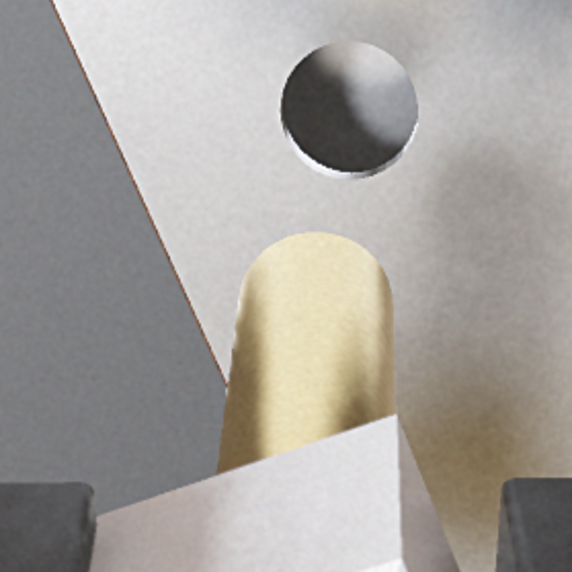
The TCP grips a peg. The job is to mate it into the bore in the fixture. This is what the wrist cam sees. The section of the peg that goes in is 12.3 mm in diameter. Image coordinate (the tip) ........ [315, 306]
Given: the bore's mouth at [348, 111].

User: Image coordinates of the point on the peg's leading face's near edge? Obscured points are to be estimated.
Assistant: [331, 234]
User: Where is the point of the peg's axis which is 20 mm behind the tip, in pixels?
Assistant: [309, 429]
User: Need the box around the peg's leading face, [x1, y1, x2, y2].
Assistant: [238, 232, 392, 376]
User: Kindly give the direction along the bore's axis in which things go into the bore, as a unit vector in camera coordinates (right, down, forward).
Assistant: [0.11, -0.62, 0.78]
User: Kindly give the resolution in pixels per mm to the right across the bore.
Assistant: 10.9
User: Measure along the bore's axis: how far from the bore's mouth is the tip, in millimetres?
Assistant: 32.2 mm
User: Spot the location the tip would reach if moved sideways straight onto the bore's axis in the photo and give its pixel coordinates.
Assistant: [316, 254]
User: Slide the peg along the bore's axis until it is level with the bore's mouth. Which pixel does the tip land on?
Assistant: [347, 158]
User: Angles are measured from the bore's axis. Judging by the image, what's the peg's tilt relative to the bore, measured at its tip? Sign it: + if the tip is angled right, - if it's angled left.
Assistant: -4°
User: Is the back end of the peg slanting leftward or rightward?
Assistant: It slants rightward.
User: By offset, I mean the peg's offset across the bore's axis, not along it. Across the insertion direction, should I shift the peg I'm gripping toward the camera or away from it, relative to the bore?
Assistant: I should shift it toward the camera.
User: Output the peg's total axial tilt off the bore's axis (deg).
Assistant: 4
